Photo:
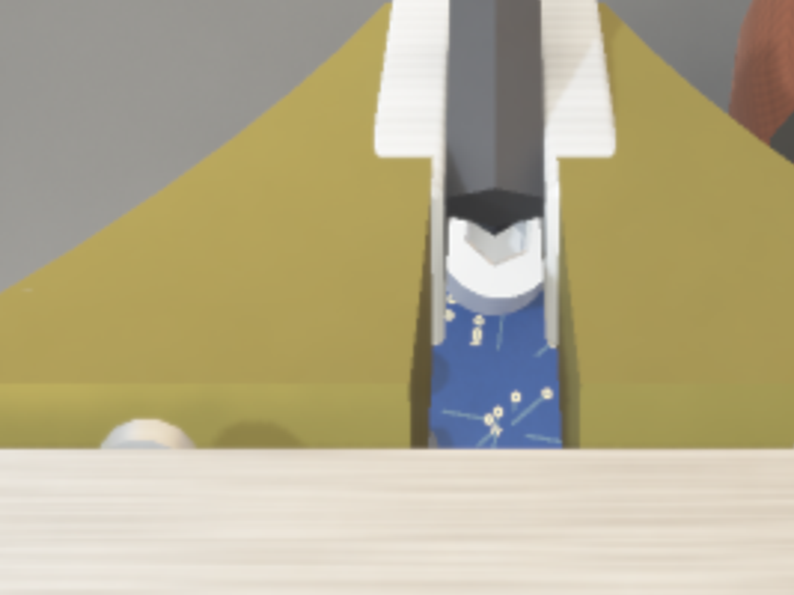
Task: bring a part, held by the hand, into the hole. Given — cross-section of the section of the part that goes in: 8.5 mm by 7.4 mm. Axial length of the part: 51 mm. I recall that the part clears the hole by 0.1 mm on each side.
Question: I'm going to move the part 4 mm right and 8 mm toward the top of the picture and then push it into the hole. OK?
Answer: Not yet. Tilt the part's top 4° right and 4° toward the bottom of the picture, pivoting on its bottom. Roll it 8° clockwise, as seen from its top. Then make that move, and slide it straight in.
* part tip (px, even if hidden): [495, 196]
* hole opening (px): [499, 226]
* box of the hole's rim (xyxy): [469, 194, 528, 259]
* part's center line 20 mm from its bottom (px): [495, 125]

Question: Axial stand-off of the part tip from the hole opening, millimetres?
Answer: Can't tell exactly when looking along the axis: roughly 37 to 58 mm. A side view would help.
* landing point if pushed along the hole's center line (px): [469, 288]
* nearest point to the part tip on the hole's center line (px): [530, 123]
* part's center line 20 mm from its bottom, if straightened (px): [510, 138]
